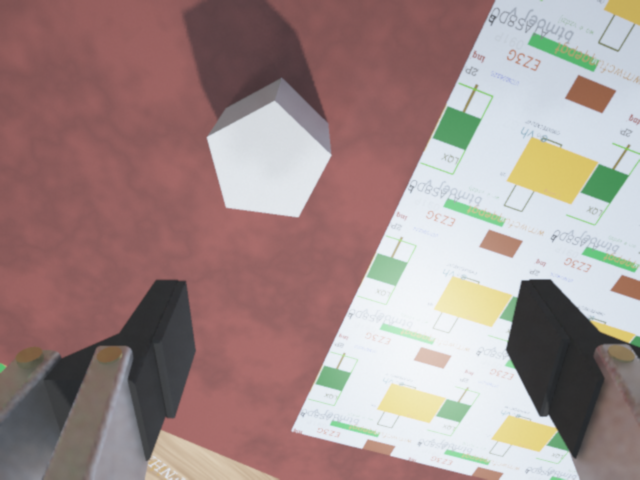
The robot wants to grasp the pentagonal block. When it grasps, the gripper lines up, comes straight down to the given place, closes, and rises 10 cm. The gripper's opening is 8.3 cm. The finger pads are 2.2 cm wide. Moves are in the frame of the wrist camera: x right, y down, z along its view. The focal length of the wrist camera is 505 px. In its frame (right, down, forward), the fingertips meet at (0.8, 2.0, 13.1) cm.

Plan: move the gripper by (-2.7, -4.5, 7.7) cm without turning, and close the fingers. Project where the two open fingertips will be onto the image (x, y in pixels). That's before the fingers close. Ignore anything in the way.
(173, 179) and (375, 179)

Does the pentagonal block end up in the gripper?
Yes.
